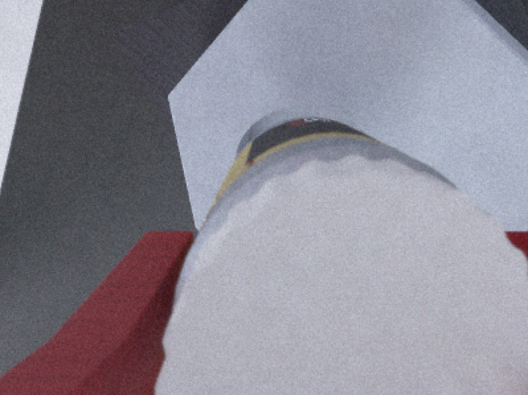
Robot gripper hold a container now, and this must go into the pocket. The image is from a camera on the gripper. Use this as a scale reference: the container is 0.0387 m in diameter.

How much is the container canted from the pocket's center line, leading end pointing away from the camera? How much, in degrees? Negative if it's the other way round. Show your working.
Leading end at (308, 196)
50 mm back along its center line: (331, 260)
If it were straight, that would be at (249, 378)
The difference has a component of 108.2 px nearer to the camera
At about 5.06 px/mm, that's 108.2 / 5.06 = 21.4 mm
Its back end leans asin(21.4 / 50) = 25° that way, so its leading end points further from the camera
Answer: 25
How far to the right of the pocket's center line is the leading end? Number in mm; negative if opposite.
1.8
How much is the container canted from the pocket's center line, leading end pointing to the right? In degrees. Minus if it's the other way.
-7
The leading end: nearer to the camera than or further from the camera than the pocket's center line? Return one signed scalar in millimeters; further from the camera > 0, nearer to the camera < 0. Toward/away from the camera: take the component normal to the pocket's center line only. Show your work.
Leading end at (308, 196), pocket at (308, 173)
Gap along the axis ≈ 20.5 mm
Pushed straight in, it lands at (321, 155)
Its miss has a component of 21.2 px nearer to the camera
Scale that way ≈ 3.15 px/mm
Offset = 21.2 / 3.15 = 6.7 mm
Answer: -6.7
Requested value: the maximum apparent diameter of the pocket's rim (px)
148
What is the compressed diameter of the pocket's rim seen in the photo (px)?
126
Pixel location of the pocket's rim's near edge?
(329, 110)
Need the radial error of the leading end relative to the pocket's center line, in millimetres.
7.0
